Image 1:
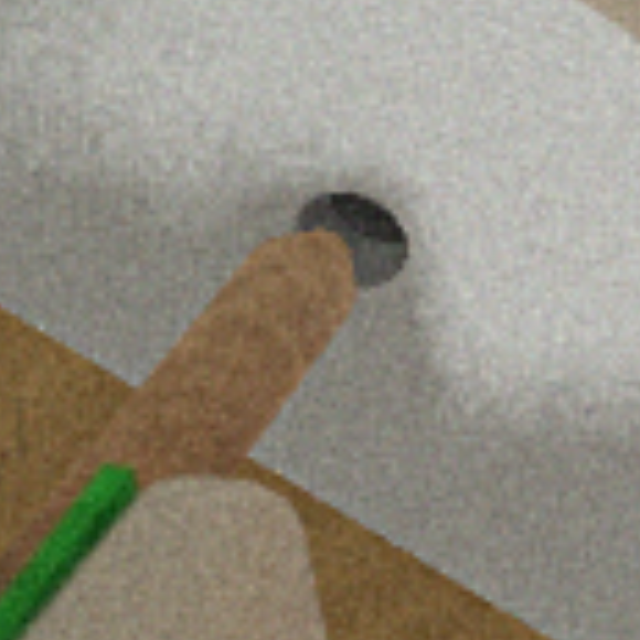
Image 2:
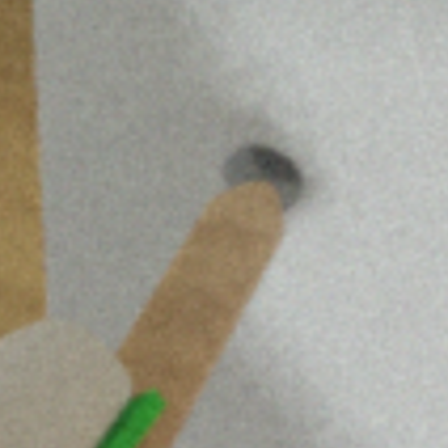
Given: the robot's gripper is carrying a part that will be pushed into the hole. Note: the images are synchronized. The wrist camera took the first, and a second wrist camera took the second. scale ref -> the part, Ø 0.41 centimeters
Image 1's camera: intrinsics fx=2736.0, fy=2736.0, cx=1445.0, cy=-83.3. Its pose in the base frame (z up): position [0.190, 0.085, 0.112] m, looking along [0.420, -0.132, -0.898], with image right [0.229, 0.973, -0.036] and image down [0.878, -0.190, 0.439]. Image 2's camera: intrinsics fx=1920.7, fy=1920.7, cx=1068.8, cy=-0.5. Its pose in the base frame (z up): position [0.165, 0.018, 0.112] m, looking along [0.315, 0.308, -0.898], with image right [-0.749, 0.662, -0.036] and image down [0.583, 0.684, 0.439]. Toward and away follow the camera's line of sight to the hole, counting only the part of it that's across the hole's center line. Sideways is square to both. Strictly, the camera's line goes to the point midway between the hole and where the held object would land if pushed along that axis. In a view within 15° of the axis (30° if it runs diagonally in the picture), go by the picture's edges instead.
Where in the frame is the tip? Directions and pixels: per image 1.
(323, 253)
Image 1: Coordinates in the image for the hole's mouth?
(350, 240)
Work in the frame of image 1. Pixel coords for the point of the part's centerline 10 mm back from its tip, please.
(217, 391)
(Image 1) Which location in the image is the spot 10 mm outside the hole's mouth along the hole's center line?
(238, 395)
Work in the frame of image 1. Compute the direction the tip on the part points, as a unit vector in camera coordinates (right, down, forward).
[-0.02, -0.36, 0.93]
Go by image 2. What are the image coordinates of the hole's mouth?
(262, 179)
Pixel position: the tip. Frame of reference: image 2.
(259, 197)
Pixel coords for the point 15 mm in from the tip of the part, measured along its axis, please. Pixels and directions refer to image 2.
(159, 371)
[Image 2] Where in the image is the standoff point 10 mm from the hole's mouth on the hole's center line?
(179, 285)
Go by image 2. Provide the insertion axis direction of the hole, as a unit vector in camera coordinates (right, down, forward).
[0.04, -0.44, 0.90]
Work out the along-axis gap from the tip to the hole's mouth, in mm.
2.4 mm
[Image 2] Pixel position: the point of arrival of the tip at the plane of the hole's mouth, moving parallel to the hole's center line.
(277, 173)
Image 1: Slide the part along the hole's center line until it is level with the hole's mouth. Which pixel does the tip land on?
(348, 219)
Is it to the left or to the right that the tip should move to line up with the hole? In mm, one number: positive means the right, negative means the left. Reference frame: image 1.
0.5
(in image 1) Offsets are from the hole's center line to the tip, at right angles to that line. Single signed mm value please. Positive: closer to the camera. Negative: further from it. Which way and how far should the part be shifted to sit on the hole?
-0.8
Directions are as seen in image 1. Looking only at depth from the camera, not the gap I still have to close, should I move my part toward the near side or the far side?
Toward the far side.
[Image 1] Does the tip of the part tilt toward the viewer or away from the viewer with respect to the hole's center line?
Away
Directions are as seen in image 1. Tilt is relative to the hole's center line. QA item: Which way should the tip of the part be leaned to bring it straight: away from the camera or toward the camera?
The tip should be leaned 6° toward the camera.
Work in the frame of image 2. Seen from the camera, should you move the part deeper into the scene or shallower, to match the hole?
Deeper
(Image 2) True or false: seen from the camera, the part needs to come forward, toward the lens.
False
